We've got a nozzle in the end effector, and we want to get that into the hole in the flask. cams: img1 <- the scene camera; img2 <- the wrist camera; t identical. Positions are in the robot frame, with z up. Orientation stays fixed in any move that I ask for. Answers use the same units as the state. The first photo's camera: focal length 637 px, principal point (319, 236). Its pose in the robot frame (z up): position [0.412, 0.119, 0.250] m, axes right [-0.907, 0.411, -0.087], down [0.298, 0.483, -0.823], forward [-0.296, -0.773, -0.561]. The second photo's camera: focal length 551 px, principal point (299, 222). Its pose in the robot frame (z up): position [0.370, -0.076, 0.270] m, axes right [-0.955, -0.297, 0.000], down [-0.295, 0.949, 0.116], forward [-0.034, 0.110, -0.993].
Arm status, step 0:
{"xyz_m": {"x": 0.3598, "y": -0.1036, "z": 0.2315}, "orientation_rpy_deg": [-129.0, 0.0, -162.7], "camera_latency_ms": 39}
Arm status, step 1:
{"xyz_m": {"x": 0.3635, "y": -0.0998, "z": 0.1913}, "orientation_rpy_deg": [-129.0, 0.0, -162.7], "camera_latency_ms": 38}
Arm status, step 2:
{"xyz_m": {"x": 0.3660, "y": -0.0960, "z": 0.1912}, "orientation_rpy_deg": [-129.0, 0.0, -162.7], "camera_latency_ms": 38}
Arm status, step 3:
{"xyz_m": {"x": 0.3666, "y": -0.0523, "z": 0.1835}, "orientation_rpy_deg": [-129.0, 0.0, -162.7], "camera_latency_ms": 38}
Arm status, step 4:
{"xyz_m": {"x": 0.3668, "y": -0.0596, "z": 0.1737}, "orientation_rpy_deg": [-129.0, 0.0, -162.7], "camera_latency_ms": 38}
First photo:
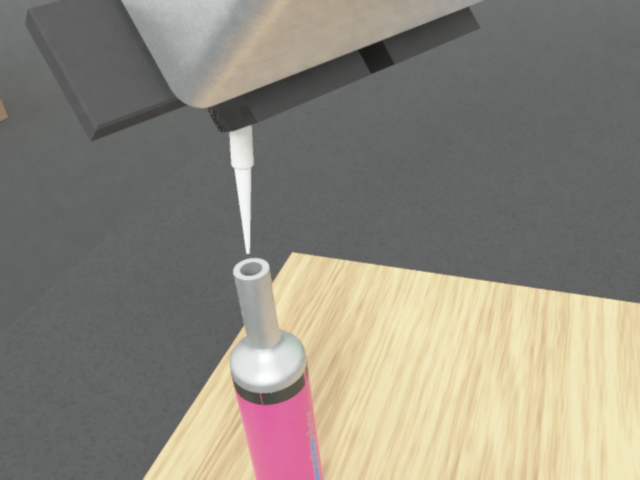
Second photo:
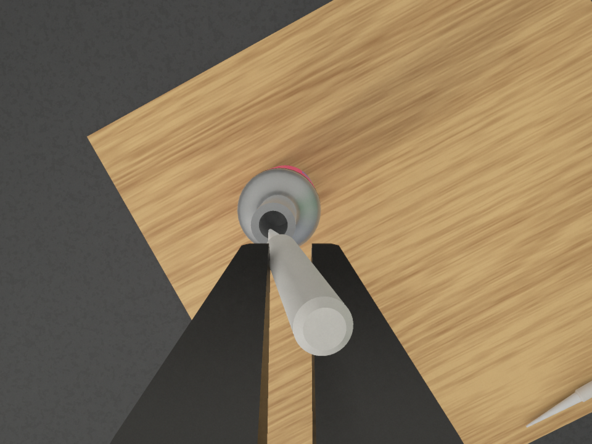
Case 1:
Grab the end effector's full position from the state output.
{"x": 0.3668, "y": -0.0596, "z": 0.1737}
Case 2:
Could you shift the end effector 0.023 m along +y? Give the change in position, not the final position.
{"x": 0.0000, "y": 0.0230, "z": 0.0000}
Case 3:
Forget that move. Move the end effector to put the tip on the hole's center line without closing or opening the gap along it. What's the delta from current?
{"x": -0.0002, "y": -0.0007, "z": 0.0000}
